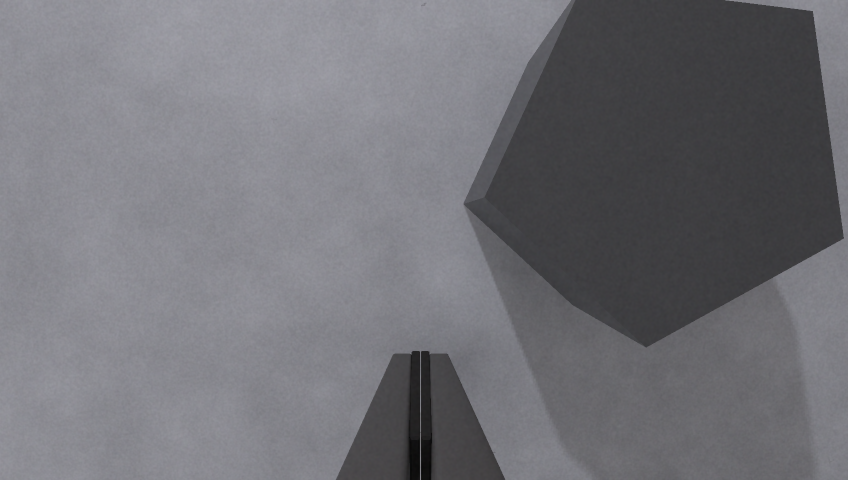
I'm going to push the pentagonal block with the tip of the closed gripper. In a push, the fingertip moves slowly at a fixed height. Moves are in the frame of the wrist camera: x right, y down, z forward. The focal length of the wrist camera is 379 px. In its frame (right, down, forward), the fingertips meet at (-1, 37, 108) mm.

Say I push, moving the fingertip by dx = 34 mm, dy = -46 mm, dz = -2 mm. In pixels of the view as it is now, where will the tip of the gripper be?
(542, 207)

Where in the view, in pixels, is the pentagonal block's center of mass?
(623, 170)

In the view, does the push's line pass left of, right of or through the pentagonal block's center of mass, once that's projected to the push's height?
Left of it

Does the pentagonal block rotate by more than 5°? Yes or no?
Yes

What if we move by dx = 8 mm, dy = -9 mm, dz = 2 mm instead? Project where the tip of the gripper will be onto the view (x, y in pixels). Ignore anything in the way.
(447, 335)
